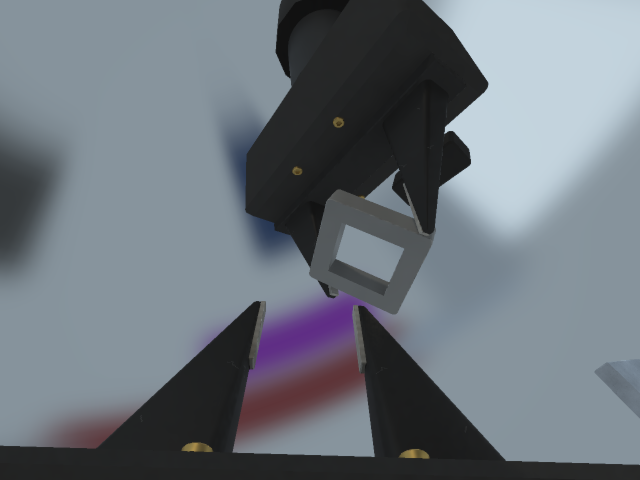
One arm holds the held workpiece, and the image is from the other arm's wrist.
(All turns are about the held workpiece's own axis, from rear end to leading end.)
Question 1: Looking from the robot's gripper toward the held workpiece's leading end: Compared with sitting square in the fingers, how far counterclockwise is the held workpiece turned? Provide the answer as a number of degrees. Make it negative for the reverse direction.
-27
